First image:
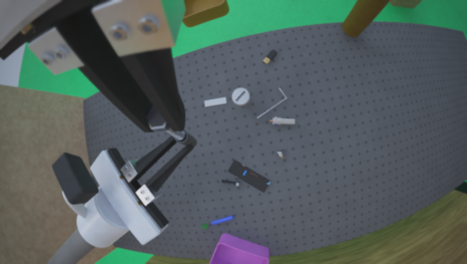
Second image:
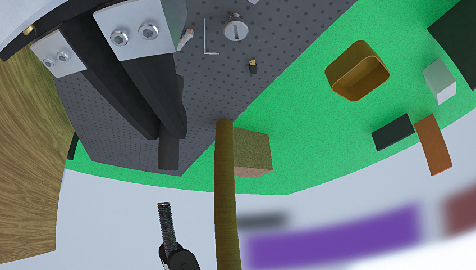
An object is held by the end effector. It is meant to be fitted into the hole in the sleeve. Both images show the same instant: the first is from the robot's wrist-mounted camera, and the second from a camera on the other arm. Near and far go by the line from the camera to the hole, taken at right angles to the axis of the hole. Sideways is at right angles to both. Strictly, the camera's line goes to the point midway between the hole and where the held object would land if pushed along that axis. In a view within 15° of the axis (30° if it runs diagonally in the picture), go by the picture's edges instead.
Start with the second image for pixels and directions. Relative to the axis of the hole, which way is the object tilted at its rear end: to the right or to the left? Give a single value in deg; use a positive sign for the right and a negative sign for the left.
+6
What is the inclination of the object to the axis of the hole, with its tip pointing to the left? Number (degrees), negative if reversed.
+6
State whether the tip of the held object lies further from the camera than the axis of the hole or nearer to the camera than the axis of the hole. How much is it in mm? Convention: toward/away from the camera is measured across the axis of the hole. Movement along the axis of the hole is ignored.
3 mm further
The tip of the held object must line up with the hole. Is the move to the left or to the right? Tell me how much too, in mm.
3 mm right
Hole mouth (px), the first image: (181, 136)
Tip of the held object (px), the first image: (180, 134)
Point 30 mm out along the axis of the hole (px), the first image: (171, 130)
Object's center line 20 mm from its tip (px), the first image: (171, 127)
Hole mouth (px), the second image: (168, 169)
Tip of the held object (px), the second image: (163, 202)
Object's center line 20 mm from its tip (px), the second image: (168, 236)
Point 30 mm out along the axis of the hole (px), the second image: (169, 222)
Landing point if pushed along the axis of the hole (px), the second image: (163, 169)
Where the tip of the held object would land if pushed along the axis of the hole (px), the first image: (185, 138)
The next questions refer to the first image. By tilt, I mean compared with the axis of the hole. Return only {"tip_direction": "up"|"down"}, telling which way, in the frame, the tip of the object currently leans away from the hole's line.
{"tip_direction": "down"}
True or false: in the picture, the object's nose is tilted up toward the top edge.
False
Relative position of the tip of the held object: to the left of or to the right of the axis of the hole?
Right
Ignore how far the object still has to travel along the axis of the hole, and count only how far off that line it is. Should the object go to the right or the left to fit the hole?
It should go to the left.
